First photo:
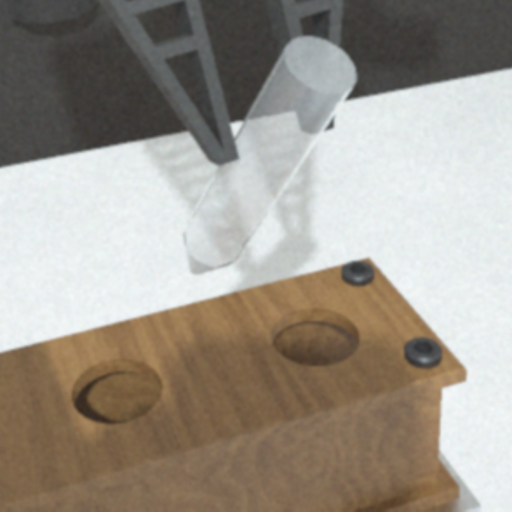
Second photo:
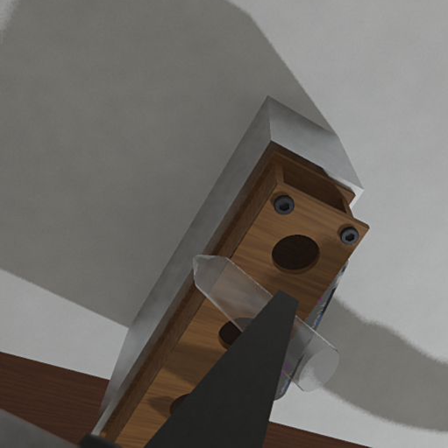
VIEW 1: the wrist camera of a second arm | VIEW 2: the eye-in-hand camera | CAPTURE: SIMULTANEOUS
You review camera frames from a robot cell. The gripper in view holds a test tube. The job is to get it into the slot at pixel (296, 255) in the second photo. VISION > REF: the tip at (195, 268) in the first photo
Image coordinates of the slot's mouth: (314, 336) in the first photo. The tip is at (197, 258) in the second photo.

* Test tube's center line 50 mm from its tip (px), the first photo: (286, 119)

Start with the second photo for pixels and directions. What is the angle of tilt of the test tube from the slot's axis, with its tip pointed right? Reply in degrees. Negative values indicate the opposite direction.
-30.9
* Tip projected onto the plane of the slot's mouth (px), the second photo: (197, 257)
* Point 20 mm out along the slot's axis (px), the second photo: (300, 288)
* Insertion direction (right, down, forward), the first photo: [0.09, 0.90, 0.43]
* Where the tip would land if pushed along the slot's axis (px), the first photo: (195, 272)
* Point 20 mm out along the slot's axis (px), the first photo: (312, 247)

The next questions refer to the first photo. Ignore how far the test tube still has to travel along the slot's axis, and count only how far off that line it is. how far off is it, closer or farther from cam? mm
farther, 21.3 mm
